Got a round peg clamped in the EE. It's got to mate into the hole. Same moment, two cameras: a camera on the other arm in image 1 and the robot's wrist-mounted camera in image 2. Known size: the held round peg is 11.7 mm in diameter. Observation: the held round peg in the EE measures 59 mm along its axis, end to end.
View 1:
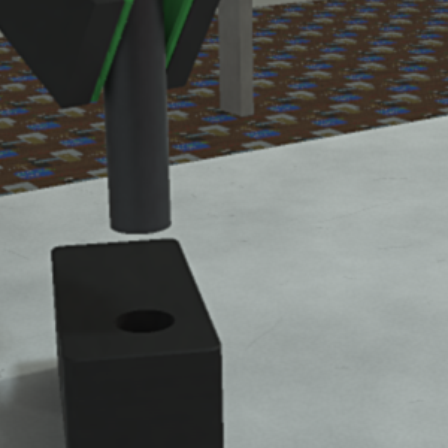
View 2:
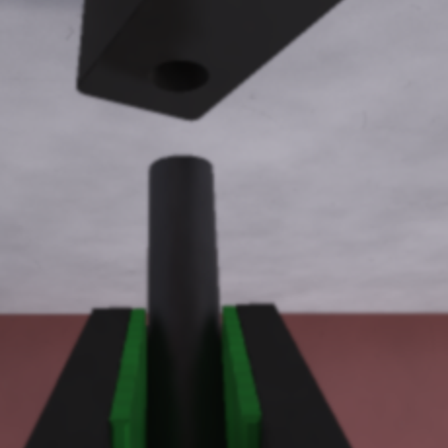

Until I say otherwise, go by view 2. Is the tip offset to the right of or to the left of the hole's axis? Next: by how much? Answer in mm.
0.0 mm
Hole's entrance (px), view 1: (144, 321)
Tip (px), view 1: (140, 225)
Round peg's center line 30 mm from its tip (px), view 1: (133, 68)
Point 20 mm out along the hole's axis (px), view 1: (140, 223)
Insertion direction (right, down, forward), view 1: [0.03, 0.96, 0.29]
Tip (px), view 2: (181, 168)
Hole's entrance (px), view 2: (179, 76)
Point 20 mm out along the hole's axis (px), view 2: (181, 170)
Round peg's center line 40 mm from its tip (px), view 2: (186, 425)
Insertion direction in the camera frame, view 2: [-0.03, -0.84, 0.53]
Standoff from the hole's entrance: 19.6 mm
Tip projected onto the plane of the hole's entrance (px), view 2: (179, 76)
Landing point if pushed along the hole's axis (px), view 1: (144, 321)

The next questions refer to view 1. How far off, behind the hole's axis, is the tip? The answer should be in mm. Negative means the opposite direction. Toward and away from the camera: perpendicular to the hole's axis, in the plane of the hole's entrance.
0.0
